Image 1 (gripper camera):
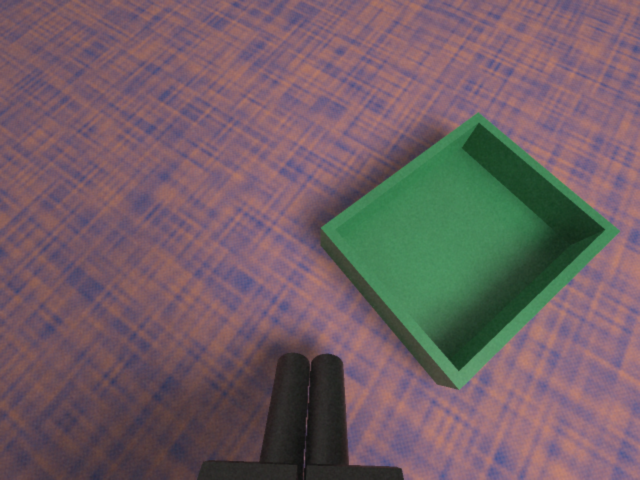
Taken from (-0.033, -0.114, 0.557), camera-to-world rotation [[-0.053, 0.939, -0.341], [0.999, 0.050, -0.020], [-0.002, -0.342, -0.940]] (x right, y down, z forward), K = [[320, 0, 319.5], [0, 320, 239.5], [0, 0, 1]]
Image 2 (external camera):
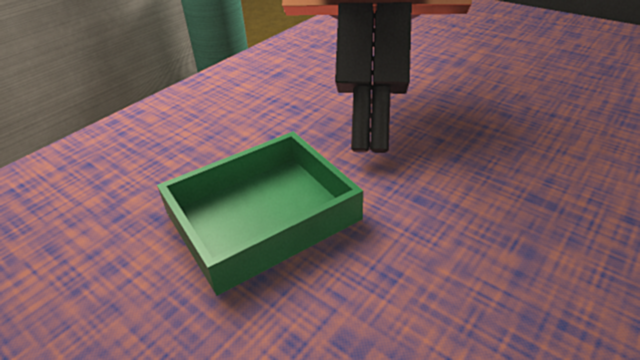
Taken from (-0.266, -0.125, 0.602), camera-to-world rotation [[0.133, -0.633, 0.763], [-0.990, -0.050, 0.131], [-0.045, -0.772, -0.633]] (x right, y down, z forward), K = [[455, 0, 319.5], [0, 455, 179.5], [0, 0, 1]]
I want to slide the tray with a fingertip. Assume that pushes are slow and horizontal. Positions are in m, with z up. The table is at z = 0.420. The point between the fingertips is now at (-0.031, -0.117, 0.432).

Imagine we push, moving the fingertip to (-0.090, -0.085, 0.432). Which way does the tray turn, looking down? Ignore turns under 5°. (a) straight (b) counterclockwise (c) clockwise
c

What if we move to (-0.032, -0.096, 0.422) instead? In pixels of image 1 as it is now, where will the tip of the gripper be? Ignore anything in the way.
(363, 362)

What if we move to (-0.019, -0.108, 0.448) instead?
(336, 405)
